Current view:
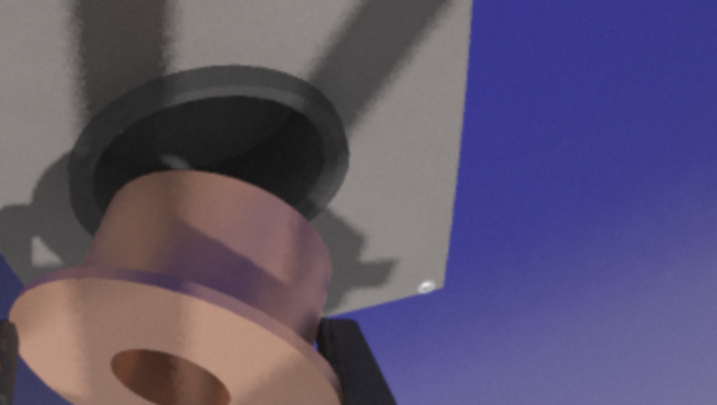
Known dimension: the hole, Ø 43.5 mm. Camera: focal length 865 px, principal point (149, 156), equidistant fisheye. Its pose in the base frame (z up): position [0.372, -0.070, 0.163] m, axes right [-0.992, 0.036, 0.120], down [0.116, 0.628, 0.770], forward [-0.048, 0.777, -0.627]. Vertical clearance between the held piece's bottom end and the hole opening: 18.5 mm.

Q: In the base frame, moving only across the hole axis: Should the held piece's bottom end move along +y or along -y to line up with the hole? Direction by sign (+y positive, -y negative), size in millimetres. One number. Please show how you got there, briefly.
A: Move right ≈ 1.4 mm, along [-0.99, -0.14, 0.00]
Move to the far side ≈ 7.2 mm, along [-0.14, 0.99, 0.00]
y: 1.4 × -0.14 + 7.2 × 0.99 = 6.9 mm
Answer: 6.9
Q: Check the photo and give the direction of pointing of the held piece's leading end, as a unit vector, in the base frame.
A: [-0.43, 0.05, -0.90]
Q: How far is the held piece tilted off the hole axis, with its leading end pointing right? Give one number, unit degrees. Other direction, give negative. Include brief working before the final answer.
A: Leading end at (217, 250)
20 mm back along its center line: (180, 353)
If it were straight, that would be at (238, 360)
The difference has a component of 55.5 px left
At about 6.63 px/mm, that's 55.5 / 6.63 = 8.4 mm
Its back end leans asin(8.4 / 20) = 25° that way, so its leading end points right
Answer: 25
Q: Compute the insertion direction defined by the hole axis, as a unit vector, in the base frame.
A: [0.00, 0.00, -1.00]
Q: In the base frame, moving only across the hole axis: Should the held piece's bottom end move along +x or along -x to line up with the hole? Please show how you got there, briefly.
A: Move right ≈ 1.4 mm, along [-0.99, -0.14, 0.00]
Move to the far side ≈ 7.2 mm, along [-0.14, 0.99, 0.00]
x: 1.4 × -0.99 + 7.2 × -0.14 = -2.4 mm
Answer: -x
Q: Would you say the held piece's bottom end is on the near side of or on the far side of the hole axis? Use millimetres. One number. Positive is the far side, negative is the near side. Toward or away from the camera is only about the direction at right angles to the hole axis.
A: -7.2
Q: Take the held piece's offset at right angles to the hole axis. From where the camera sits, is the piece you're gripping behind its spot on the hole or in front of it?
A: In front
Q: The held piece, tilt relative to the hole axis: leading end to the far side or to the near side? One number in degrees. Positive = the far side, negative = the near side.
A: 7
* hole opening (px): (211, 185)
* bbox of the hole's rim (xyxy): [93, 103, 327, 251]
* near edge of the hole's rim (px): (196, 107)
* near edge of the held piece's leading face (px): (206, 172)
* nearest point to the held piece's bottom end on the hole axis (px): (229, 271)
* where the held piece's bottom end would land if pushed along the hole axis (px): (199, 163)
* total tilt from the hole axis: 26 deg
